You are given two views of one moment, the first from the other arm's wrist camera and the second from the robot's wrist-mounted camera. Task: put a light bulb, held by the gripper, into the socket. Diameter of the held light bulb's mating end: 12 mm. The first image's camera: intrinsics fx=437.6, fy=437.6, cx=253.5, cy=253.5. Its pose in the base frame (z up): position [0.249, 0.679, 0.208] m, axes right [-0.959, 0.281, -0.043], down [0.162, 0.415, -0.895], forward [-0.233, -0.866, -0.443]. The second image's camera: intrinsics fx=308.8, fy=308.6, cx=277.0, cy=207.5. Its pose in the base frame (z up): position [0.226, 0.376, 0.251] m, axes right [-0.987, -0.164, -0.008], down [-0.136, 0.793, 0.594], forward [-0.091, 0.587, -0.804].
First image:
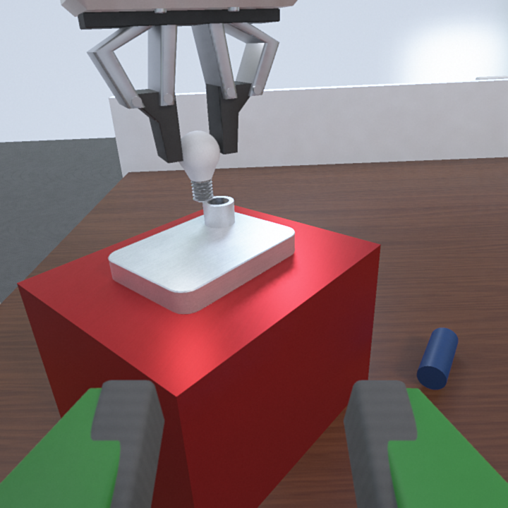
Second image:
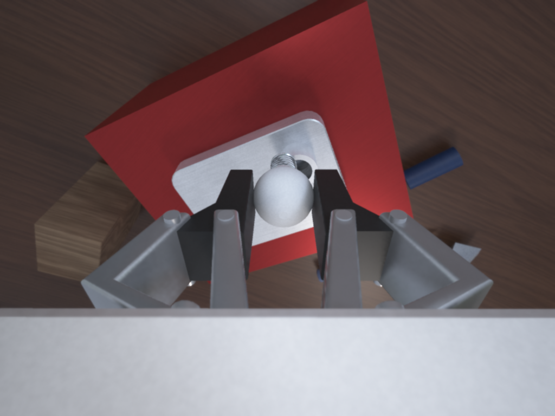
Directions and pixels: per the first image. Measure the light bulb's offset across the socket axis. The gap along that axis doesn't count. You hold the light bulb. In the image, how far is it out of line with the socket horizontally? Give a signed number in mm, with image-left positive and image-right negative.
+8.3 mm
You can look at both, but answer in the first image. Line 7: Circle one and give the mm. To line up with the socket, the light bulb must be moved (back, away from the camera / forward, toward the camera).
Forward, toward the camera, 2.1 mm
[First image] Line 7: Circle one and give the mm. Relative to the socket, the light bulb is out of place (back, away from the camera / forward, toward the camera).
Back, away from the camera, 2.1 mm
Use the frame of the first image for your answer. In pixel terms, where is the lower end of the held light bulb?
(203, 198)
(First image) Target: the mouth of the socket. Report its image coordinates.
(218, 201)
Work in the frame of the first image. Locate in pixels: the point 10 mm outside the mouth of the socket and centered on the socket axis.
(216, 184)
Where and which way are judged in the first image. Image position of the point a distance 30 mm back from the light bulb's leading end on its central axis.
(197, 146)
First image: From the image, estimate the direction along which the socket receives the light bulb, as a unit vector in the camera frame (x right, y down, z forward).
[0.04, 0.90, 0.44]
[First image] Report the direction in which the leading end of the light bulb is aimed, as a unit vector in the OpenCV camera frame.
[0.05, 0.89, 0.45]
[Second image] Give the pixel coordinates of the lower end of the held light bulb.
(283, 164)
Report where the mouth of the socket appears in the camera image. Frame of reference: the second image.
(298, 171)
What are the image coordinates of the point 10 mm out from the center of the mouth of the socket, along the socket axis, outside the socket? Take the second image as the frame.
(299, 183)
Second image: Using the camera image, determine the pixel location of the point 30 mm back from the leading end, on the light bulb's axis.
(283, 202)
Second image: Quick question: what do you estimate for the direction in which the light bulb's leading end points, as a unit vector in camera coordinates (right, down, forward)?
[0.02, -0.59, 0.80]
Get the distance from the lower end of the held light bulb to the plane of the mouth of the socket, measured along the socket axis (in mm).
1.3 mm
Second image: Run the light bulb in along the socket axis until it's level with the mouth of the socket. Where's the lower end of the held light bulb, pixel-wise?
(283, 162)
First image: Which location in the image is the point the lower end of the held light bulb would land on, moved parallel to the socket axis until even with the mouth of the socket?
(203, 201)
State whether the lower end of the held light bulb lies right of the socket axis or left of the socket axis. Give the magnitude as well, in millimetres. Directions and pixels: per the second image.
Left, 6.7 mm
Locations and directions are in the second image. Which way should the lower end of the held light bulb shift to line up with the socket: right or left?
Right
